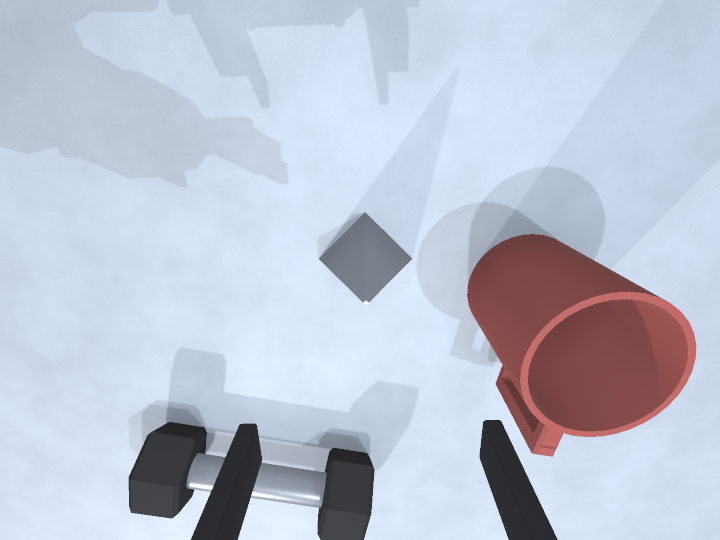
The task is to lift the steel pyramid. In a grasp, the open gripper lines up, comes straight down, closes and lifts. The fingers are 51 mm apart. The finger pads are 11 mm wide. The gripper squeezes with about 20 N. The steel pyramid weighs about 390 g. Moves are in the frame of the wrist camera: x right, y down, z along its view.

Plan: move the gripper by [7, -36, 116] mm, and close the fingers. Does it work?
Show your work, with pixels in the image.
Open fingertips: [330, 275] and [424, 273]
Their height above the table: 52 mm
Way in: clear.
The fingers overlap it by 15 mm from their tips.
They meet a corner or a slope.
That's too steep for friction to hold.
Answer: No

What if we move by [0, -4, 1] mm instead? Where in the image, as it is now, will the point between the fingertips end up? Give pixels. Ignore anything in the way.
[369, 418]

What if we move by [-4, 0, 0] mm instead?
[350, 438]

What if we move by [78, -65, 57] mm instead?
[568, 203]

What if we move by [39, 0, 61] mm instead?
[465, 369]

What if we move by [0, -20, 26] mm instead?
[367, 333]

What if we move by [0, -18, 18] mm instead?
[368, 346]

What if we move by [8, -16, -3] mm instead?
[405, 373]
